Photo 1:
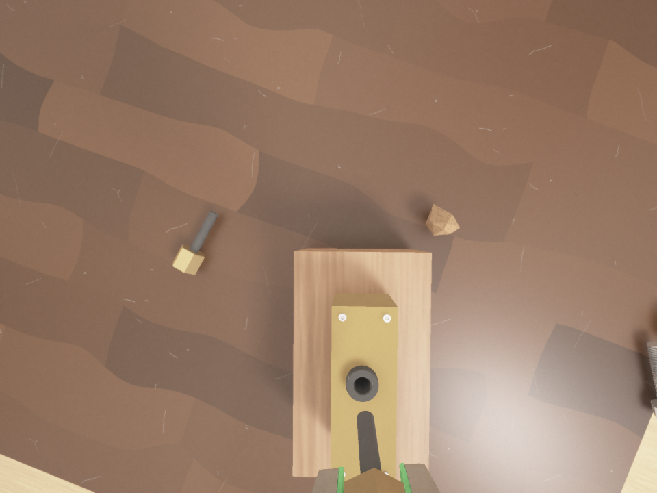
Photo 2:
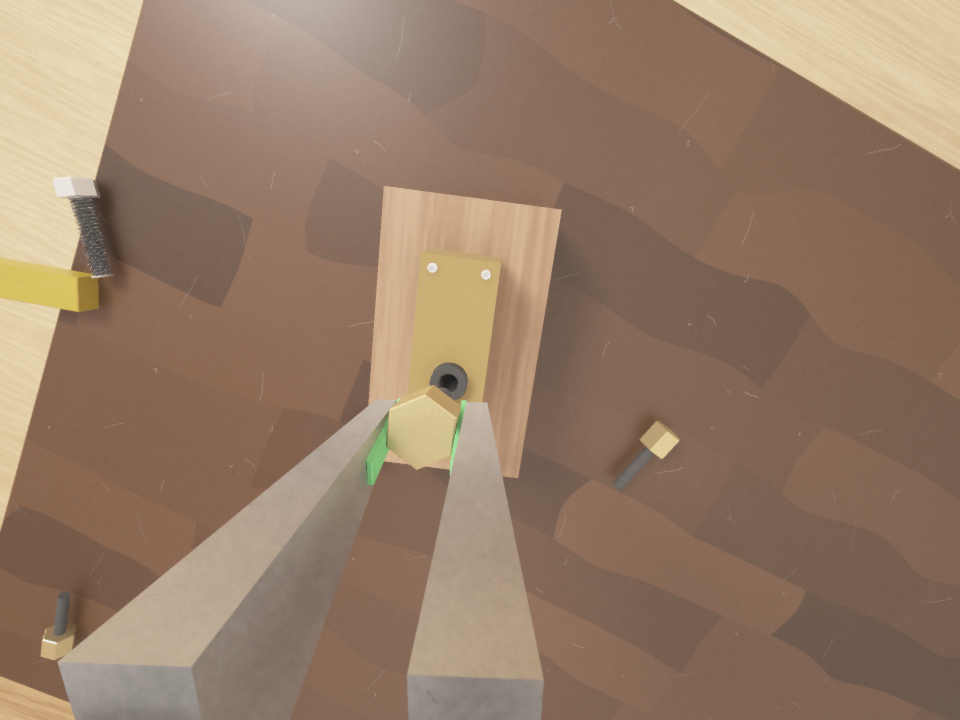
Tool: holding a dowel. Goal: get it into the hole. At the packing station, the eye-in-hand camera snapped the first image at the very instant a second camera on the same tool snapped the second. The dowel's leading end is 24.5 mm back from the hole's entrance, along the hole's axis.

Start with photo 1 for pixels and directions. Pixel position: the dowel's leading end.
(365, 418)

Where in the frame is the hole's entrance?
(362, 386)

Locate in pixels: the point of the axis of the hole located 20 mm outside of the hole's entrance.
(364, 406)

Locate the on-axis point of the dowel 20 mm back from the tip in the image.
(369, 456)

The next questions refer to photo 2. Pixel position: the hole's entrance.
(448, 383)

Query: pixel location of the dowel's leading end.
(442, 397)

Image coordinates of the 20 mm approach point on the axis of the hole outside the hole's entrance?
(443, 399)

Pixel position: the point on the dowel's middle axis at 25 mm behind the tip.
(433, 411)

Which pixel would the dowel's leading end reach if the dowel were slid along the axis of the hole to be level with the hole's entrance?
(448, 377)

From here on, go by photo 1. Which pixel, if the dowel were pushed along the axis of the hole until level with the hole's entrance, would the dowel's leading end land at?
(362, 391)

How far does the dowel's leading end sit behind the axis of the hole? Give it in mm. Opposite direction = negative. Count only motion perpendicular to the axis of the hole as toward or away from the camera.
2.7

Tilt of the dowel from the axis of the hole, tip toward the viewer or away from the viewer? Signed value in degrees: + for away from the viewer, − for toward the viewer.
-9

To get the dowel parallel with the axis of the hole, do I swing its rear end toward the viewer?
Yes

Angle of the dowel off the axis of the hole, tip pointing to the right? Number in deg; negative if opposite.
0

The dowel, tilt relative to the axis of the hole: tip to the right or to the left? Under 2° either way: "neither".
neither

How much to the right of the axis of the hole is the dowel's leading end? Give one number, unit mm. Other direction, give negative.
0.0

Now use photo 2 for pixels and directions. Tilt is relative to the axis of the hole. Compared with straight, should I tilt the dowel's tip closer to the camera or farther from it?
Closer to the camera.

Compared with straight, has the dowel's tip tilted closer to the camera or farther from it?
Farther from the camera.

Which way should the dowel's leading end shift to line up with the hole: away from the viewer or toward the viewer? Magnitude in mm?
2.6 mm away

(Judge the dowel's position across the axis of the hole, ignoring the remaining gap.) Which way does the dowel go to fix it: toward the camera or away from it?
Away from the camera, 2.6 mm.
